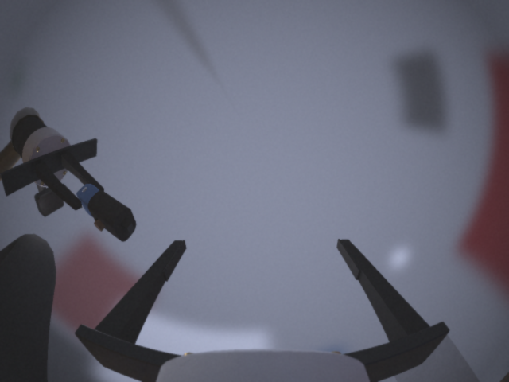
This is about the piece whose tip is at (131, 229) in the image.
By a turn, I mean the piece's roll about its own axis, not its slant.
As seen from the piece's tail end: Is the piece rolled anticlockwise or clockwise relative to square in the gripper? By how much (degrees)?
19 deg clockwise
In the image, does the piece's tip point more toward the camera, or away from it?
toward
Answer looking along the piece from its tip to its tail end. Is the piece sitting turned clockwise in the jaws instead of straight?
no
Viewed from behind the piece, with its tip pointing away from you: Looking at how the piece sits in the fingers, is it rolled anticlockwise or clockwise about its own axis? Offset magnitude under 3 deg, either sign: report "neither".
clockwise
